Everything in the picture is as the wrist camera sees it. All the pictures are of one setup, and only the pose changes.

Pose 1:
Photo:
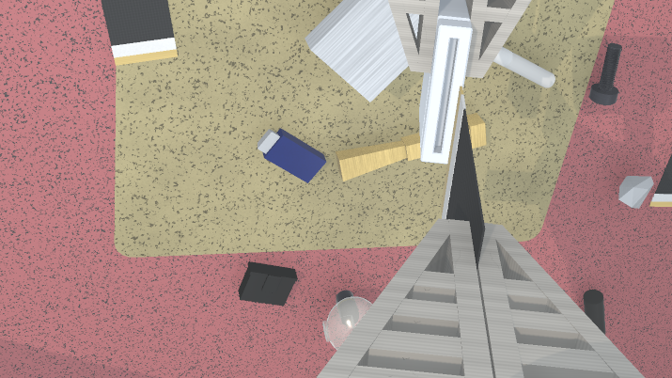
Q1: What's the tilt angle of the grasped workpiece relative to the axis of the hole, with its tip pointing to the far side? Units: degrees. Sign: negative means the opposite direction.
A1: 0

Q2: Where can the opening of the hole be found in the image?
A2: (445, 98)

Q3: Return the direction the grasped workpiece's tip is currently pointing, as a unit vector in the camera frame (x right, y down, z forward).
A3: [0.05, -0.44, 0.90]

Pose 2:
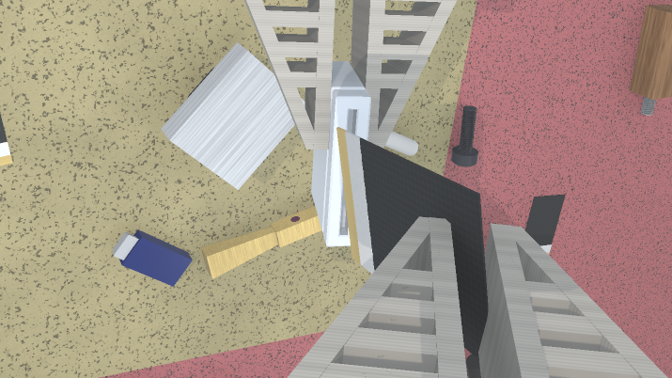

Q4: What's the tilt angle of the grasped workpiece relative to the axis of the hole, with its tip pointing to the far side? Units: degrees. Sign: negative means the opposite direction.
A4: 2

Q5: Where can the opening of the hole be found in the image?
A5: (348, 174)

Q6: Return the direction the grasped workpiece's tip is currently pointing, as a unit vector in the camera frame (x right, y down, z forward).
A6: [-0.46, -0.18, 0.87]

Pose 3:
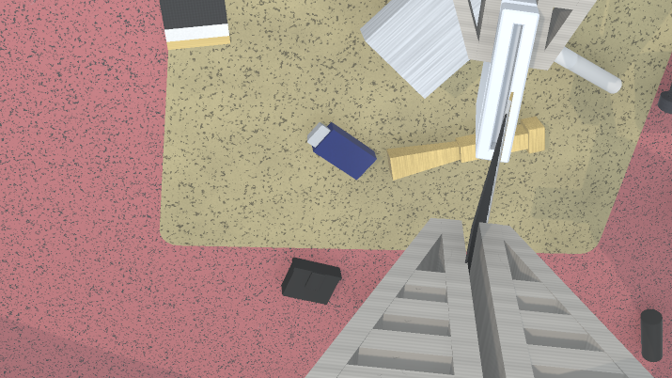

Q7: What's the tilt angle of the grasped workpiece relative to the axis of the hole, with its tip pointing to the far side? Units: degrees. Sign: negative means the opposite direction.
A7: 2

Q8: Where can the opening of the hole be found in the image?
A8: (505, 90)

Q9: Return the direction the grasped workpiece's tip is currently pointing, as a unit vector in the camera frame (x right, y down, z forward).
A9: [0.29, -0.41, 0.87]

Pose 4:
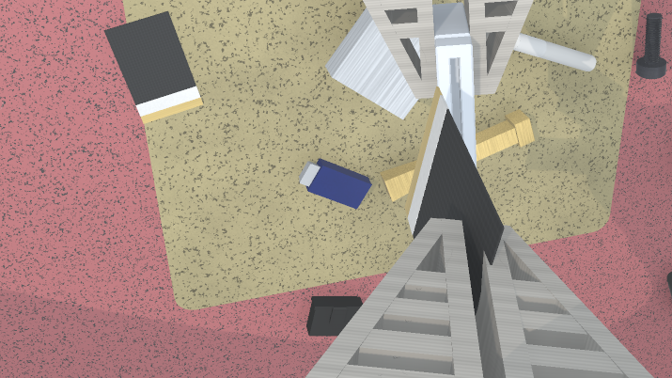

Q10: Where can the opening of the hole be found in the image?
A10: (457, 122)

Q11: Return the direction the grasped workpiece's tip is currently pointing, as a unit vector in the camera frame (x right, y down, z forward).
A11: [-0.11, -0.44, 0.89]

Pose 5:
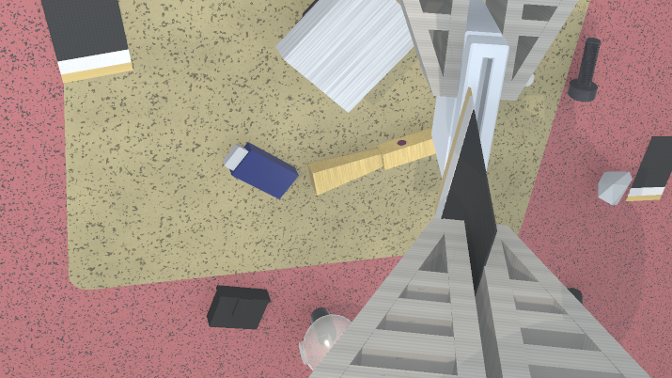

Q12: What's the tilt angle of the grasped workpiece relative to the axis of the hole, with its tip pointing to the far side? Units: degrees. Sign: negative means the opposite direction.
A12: 2

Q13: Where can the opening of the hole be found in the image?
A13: (476, 126)

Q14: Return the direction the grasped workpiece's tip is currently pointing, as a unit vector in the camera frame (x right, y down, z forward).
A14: [0.05, -0.44, 0.90]

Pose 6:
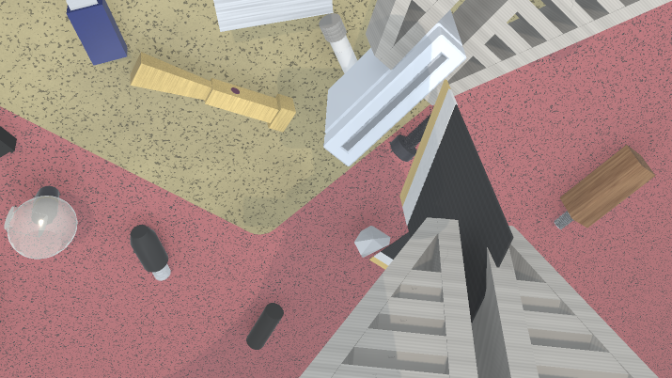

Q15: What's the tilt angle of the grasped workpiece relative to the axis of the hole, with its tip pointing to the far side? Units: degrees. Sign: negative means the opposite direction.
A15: -3

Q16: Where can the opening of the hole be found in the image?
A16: (393, 104)

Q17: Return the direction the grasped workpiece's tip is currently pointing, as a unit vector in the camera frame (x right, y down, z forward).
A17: [-0.10, -0.49, 0.87]

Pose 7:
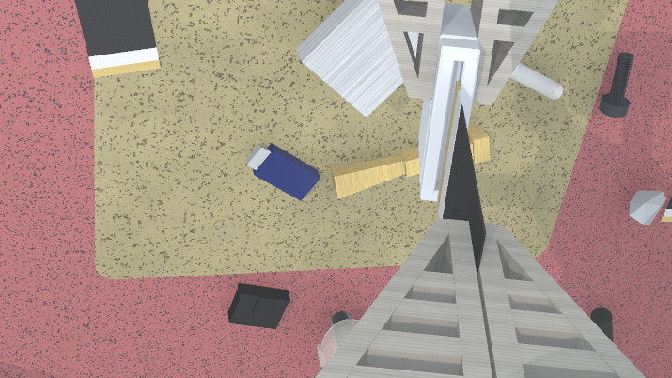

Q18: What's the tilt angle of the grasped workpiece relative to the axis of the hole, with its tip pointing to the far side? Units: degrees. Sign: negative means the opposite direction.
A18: -2

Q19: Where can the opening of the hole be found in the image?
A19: (449, 129)

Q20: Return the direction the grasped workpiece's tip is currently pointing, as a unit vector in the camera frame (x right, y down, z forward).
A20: [0.03, -0.47, 0.88]

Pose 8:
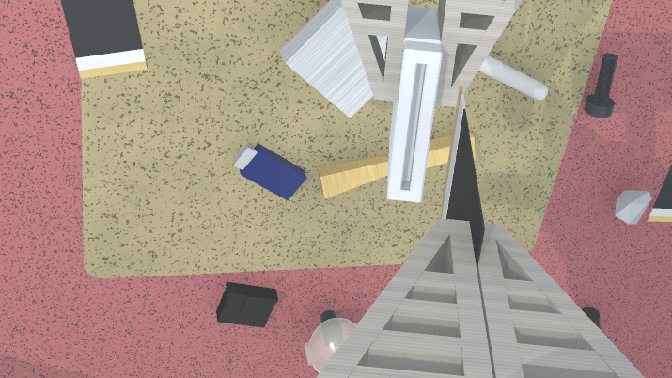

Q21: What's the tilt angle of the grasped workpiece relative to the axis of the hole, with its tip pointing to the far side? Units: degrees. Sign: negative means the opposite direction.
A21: 0

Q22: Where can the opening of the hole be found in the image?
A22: (413, 130)

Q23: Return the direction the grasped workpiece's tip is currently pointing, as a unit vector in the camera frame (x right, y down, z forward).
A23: [0.05, -0.44, 0.90]
